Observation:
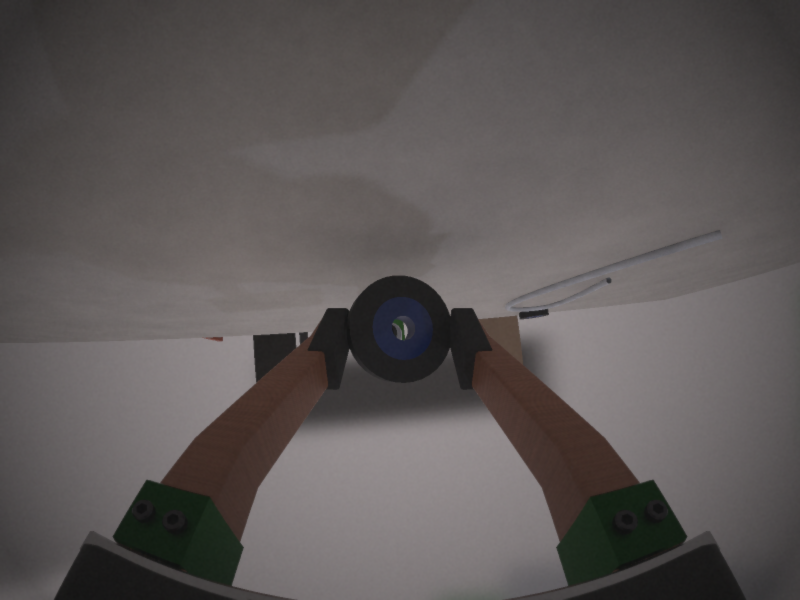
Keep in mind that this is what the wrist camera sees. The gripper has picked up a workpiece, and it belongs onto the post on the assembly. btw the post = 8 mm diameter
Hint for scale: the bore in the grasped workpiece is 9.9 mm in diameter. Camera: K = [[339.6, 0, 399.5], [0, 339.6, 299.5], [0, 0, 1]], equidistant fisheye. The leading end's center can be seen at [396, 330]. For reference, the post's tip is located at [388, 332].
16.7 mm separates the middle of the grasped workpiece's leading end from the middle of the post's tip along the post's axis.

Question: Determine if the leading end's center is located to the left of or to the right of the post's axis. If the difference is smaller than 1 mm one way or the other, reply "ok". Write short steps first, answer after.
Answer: Leading end at [396, 330], post at [388, 332]
Gap along the axis ≈ 16.7 mm
Pushed straight on, it lands at [396, 333]
Its miss has a component of 8.3 px right
Scale that way ≈ 2.12 px/mm
Offset = 8.3 / 2.12 = 3.9 mm
Answer: right
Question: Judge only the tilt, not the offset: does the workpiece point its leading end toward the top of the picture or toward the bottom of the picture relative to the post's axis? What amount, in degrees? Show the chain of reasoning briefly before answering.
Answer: Leading end at [396, 330]
10 mm back along its center line: [404, 327]
If it were straight, that would be at [396, 328]
The difference has a component of 1.3 px toward the top of the picture
At about 2.52 px/mm, that's 1.3 / 2.52 = 0.5 mm
Its rear end leans asin(0.5 / 10) = 3° that way, so its leading end points toward the bottom of the picture
Answer: down, 3°
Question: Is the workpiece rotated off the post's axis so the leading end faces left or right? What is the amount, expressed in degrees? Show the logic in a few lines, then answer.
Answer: Leading end at [396, 330]
10 mm back along its center line: [404, 327]
If it were straight, that would be at [396, 328]
The difference has a component of 8.1 px right
At about 2.53 px/mm, that's 8.1 / 2.53 = 3.2 mm
Its rear end leans asin(3.2 / 10) = 19° that way, so its leading end points left
Answer: left, 19°
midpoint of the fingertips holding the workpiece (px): [399, 326]
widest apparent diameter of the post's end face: 11 px
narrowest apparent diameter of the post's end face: 11 px
